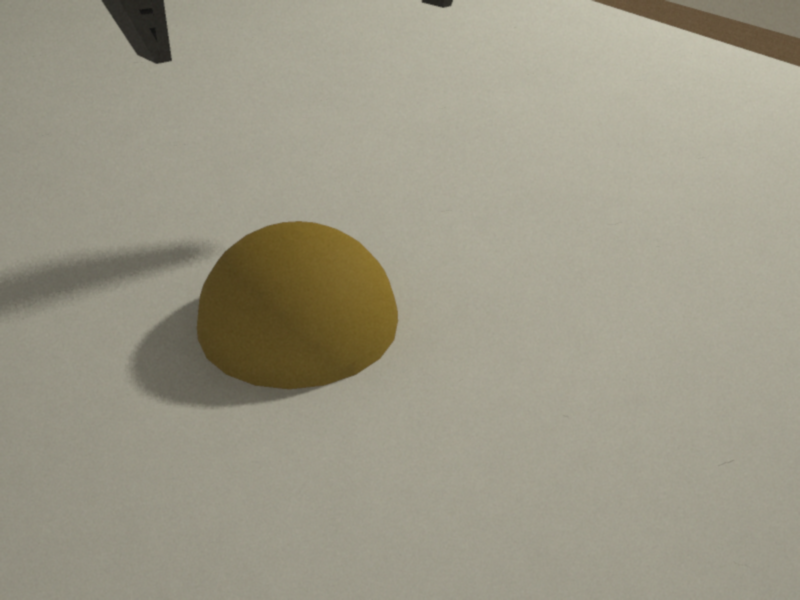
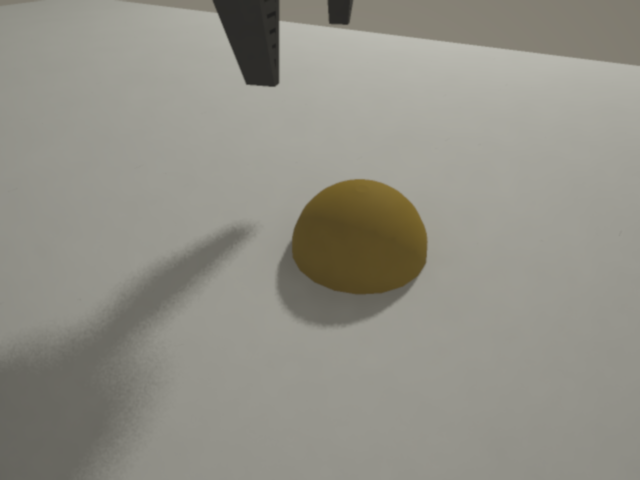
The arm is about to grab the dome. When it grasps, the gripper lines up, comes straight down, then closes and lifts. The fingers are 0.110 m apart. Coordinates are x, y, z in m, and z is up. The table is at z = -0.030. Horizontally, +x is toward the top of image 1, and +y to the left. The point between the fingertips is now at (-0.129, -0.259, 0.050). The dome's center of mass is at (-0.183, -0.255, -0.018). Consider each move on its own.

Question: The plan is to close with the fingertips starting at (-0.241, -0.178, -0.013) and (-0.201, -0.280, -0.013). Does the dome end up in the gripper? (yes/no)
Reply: no

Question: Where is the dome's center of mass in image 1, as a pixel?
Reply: (297, 290)

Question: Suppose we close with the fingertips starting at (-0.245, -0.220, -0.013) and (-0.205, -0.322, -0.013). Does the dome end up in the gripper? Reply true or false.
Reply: false

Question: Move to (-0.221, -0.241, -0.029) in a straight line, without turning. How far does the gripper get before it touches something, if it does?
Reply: About 0.104 m

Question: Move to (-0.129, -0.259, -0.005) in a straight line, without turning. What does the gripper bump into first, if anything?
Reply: Nothing
